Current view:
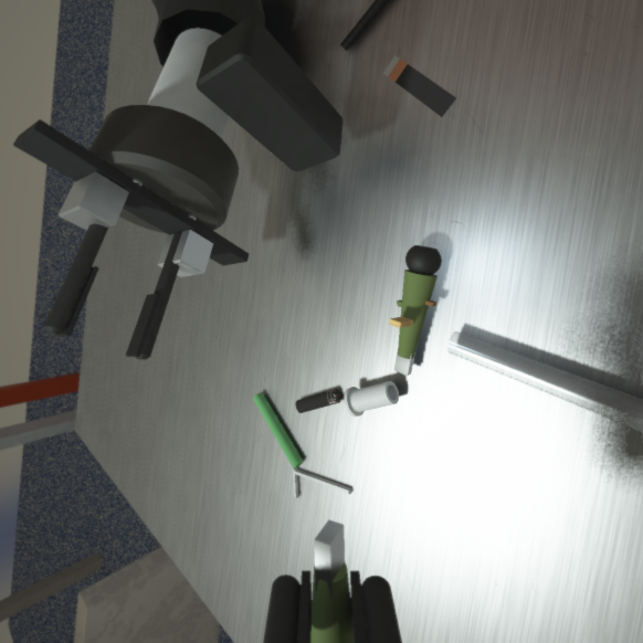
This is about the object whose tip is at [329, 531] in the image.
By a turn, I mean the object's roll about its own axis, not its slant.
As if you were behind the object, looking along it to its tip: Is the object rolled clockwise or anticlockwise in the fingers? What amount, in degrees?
26 degrees anticlockwise

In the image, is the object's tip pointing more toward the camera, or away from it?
toward

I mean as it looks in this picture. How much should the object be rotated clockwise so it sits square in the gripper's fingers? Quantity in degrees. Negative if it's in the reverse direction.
-26

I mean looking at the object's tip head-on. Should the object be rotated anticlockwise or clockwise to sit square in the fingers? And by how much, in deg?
26 degrees anticlockwise

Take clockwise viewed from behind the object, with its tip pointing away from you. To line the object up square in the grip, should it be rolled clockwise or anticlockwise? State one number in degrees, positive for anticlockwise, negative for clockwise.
-26
